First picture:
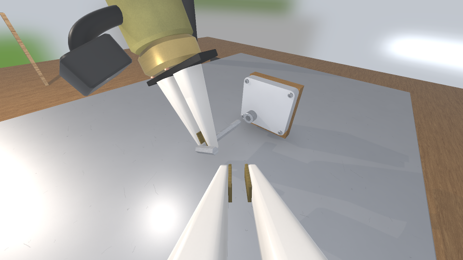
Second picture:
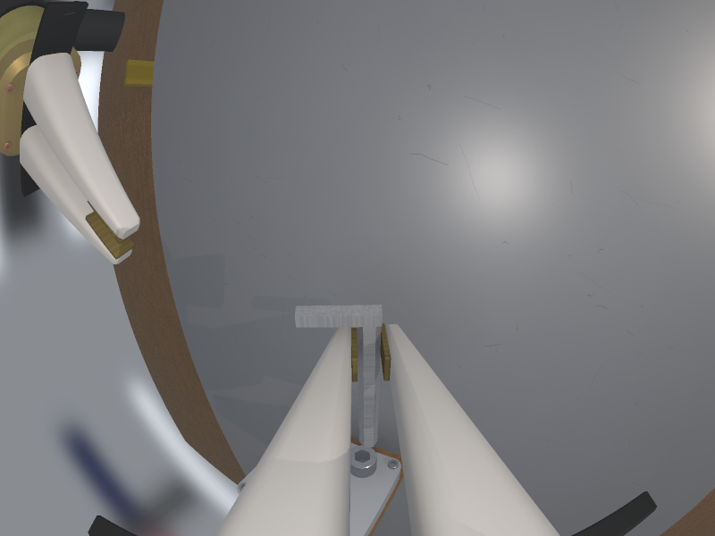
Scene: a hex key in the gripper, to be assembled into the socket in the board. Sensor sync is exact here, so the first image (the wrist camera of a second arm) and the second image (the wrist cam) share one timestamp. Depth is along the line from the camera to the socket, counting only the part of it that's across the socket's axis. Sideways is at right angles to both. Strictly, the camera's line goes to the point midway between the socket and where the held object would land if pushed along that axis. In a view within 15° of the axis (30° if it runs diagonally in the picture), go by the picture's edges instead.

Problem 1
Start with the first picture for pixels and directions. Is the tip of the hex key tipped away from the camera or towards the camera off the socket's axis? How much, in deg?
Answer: 0 degrees

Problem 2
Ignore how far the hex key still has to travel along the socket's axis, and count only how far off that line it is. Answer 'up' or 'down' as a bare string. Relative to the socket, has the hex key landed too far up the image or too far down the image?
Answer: up

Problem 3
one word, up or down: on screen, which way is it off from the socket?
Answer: up

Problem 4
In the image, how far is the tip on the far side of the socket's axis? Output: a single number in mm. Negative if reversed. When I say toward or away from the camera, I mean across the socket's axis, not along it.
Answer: 1.9

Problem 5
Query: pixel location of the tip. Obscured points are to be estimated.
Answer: [239, 121]

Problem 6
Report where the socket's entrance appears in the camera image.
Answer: [248, 118]

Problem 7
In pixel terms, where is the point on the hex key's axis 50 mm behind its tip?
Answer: [216, 137]

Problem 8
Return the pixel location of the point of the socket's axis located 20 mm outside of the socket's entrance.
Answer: [240, 123]

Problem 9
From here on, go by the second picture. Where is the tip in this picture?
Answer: [368, 441]

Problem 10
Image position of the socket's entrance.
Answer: [362, 456]

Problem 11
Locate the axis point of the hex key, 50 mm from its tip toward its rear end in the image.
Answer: [368, 373]

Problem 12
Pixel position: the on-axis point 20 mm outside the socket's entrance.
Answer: [362, 436]

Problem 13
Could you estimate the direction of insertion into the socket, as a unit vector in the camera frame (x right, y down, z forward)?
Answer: [0.02, 0.95, 0.33]

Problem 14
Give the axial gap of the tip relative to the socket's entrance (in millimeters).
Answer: 18.4 mm

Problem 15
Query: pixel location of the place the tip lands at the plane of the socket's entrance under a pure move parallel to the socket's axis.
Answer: [368, 459]

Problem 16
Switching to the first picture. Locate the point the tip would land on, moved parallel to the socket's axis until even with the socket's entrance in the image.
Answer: [245, 116]
